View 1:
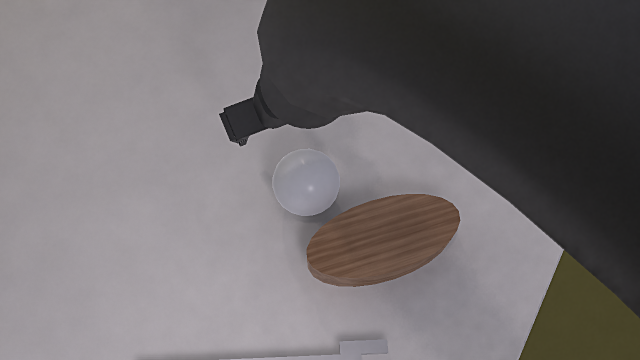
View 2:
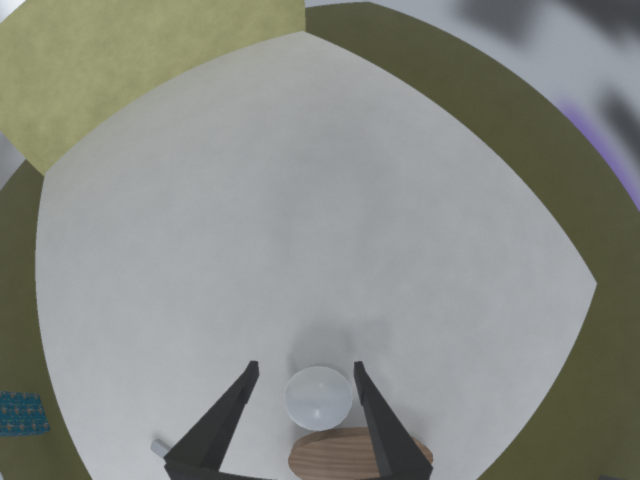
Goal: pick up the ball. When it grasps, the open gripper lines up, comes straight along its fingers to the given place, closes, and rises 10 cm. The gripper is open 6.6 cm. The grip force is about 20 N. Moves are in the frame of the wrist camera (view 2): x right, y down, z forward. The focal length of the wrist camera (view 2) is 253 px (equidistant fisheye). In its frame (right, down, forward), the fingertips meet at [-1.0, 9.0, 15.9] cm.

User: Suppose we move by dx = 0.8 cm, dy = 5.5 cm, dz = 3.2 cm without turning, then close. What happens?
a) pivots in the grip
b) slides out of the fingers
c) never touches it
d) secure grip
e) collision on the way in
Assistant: d

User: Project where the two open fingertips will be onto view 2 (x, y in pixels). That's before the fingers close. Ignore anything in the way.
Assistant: [281, 403] and [355, 402]

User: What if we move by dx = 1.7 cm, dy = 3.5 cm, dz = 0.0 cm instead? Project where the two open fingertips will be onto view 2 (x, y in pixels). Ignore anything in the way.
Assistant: [286, 407] and [374, 405]

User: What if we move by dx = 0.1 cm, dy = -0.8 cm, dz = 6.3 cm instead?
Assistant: [274, 329] and [346, 328]

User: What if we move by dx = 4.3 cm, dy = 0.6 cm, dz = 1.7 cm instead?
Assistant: [320, 366] and [404, 361]

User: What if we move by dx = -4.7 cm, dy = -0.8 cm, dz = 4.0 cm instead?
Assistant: [217, 333] and [291, 337]

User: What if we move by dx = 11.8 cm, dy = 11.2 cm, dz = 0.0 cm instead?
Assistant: [402, 462] and [464, 446]

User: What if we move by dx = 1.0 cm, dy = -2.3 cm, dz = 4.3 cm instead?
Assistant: [281, 319] and [360, 319]

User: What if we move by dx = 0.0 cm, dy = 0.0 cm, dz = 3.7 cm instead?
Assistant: [268, 347] and [348, 347]

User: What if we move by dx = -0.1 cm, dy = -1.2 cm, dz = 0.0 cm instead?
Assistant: [256, 352] and [352, 353]
